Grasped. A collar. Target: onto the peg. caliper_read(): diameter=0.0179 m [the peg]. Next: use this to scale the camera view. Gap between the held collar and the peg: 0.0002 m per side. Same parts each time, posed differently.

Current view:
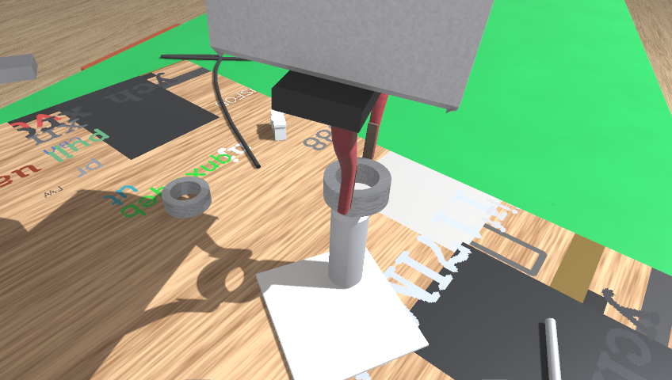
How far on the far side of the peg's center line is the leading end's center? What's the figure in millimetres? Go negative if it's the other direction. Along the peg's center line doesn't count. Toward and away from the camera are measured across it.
-5.2

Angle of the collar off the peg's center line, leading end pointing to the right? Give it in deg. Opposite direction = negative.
1

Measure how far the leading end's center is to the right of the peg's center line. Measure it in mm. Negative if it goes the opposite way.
1.9

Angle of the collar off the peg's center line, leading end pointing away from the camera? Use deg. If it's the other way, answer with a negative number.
-1

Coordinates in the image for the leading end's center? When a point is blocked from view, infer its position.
(356, 195)

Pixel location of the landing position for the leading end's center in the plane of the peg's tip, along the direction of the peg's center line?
(354, 214)

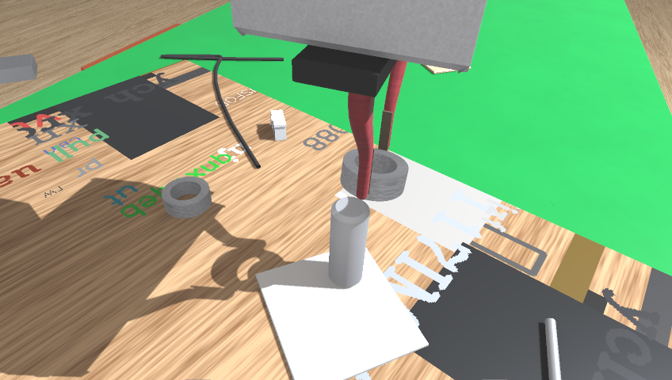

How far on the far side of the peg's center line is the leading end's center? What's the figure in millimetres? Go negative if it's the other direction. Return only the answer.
1.8

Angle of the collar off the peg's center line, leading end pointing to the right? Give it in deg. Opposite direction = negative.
-3

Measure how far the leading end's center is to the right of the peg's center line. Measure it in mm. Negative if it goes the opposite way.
8.4

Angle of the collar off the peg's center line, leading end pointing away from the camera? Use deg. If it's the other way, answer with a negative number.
-8

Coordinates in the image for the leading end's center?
(372, 183)

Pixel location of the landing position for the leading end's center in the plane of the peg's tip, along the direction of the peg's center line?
(369, 205)

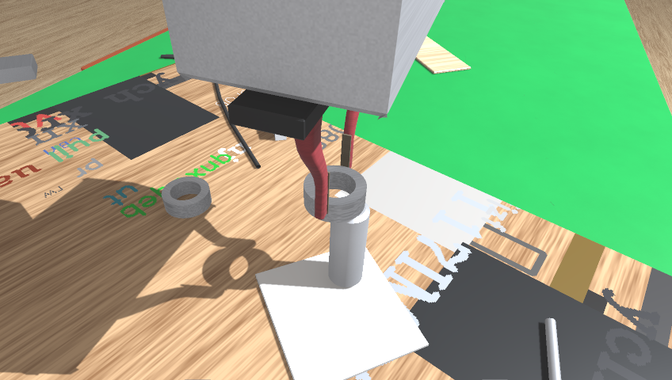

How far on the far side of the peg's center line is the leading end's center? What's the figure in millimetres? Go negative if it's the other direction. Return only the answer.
2.4

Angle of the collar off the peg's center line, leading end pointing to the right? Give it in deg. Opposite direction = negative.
0

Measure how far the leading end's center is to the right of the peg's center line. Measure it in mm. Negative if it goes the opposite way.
-7.6

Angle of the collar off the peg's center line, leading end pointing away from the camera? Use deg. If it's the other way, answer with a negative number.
0

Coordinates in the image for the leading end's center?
(334, 201)

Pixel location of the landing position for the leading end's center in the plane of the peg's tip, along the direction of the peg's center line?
(334, 202)
